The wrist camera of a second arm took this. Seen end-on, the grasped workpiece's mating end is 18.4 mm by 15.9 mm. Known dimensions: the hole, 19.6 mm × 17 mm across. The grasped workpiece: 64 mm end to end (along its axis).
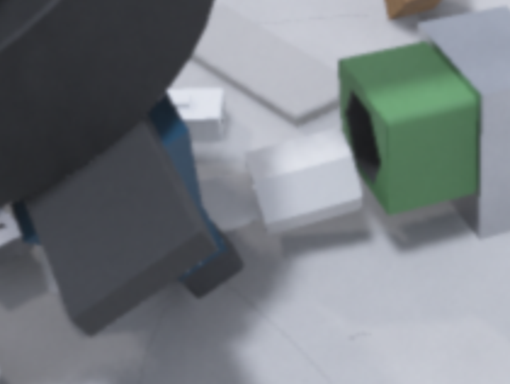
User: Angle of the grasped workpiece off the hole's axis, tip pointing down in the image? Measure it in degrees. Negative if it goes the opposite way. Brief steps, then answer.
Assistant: Tip at (351, 168)
50 mm back along its center line: (114, 233)
If it were straight, that would be at (113, 226)
The difference has a component of 6.9 px down in the image
At about 5.01 px/mm, that's 6.9 / 5.01 = 1.4 mm
Its tail end leans asin(1.4 / 50) = 2° that way, so its tip points up in the image
Final answer: -2
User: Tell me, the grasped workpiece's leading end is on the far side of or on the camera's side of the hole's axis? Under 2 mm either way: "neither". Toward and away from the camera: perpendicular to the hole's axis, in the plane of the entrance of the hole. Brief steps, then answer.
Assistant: Tip at (351, 168), hole at (362, 137)
Gap along the axis ≈ 2.3 mm
Pushed straight in, it lands at (361, 165)
Its miss has a component of 8.4 px away from the camera
Scale that way ≈ 1.36 px/mm
Offset = 8.4 / 1.36 = 6.2 mm
Final answer: Far side
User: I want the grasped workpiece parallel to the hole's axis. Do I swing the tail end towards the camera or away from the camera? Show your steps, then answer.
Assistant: If it were straight, the grasped workpiece would be seen about 74° from end-on
It's seen about 84° from end-on
Its tail end leans 84 - 74 = 10° away from the camera, so its tip points towards the camera
Final answer: Towards
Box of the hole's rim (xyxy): [346, 93, 379, 180]
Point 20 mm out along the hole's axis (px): (270, 159)
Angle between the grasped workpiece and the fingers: 71°
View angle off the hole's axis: 73°
